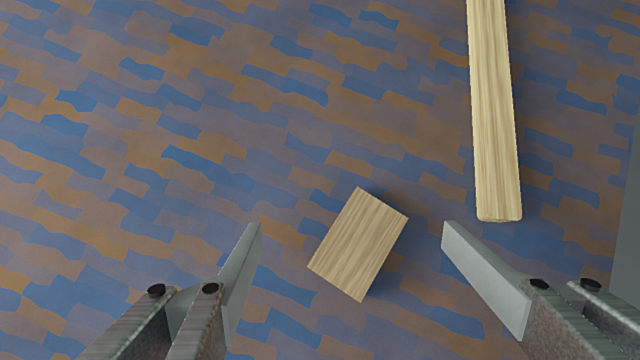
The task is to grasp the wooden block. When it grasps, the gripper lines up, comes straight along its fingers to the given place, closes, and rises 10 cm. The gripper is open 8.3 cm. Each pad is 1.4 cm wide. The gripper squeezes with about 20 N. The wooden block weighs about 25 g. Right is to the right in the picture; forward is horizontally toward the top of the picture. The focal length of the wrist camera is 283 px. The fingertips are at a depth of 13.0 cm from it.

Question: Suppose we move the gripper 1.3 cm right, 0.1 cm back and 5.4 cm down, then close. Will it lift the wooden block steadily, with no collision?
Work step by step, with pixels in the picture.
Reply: Open fingertips: (297, 241) and (425, 239)
Their height above the table: 0.9 cm
Way in: clear.
The fingers overlap it by 1.5 cm from their tips.
Width at the pads: 5.3 cm
Once gripped, the pads press on it about 10° from head-on.
Weight: about 25 g
Center of mass: (356, 242)
The pads can hold that.
Answer: Yes.

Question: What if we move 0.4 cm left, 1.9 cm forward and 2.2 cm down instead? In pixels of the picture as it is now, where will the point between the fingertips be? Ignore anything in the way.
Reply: (340, 202)

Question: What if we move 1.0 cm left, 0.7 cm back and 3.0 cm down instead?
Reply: (328, 250)

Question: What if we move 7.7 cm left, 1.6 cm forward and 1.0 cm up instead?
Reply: (177, 197)

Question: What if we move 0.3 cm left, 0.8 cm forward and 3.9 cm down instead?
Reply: (338, 224)

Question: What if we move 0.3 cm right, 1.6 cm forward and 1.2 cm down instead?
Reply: (354, 204)

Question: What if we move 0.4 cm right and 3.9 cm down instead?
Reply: (350, 237)
